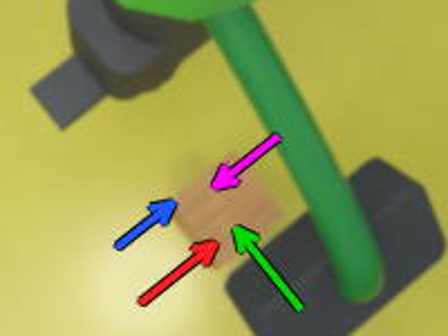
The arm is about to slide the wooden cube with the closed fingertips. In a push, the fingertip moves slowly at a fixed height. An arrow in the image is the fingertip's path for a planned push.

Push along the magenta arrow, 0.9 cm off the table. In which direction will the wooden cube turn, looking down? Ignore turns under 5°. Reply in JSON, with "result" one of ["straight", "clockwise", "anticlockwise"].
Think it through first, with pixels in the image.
The push goes from [276, 137] to [216, 185].
In the image, it goes mostly left.
The center of mass is at [223, 212].
The push's line passes above the center of mass.
Pushing left, above the center of mass, turns it counterclockwise.
Answer: {"result": "anticlockwise"}
